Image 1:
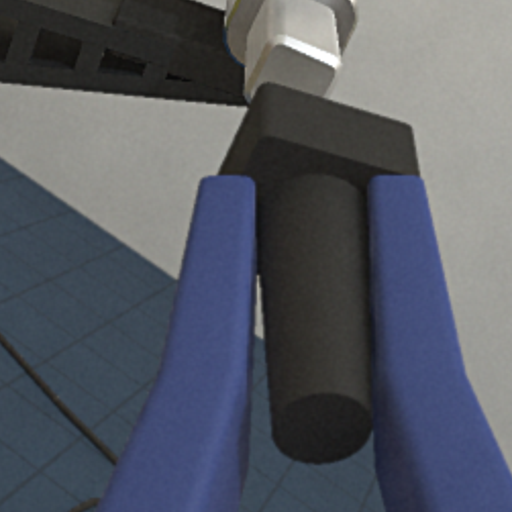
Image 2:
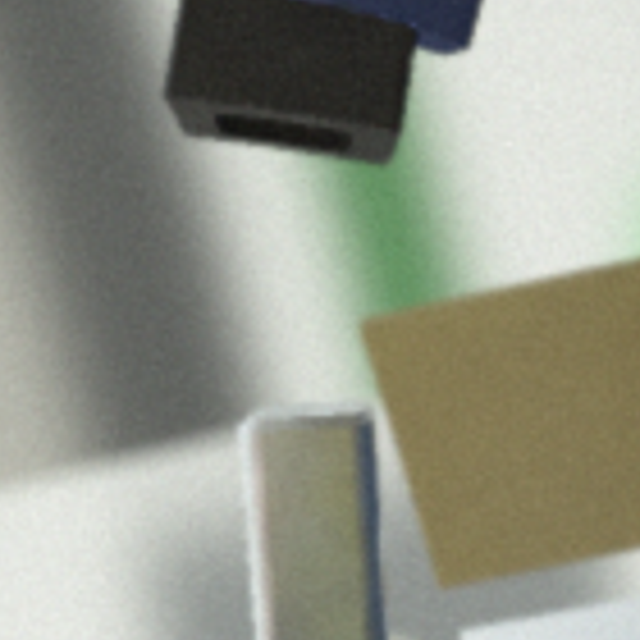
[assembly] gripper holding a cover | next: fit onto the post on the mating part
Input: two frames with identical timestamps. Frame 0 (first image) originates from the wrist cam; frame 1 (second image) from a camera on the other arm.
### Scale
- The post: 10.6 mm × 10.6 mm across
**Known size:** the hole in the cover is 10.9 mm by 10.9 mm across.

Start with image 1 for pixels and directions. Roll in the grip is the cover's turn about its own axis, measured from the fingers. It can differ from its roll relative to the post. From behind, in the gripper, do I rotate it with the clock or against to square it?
against
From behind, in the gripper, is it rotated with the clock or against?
with
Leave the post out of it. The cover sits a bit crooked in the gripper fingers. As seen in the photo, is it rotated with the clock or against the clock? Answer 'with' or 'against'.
with
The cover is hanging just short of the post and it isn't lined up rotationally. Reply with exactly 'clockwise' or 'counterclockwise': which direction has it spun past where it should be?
counterclockwise
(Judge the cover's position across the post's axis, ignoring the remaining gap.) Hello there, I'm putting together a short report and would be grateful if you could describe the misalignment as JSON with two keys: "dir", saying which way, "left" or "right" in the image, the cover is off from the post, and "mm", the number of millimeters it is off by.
{"dir": "right", "mm": 1.5}
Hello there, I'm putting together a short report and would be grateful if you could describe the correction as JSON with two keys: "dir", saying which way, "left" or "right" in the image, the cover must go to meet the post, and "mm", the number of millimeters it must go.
{"dir": "left", "mm": 1.5}
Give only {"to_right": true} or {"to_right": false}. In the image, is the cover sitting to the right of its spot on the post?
{"to_right": true}
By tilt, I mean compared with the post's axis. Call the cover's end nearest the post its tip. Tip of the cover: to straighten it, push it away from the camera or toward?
Away
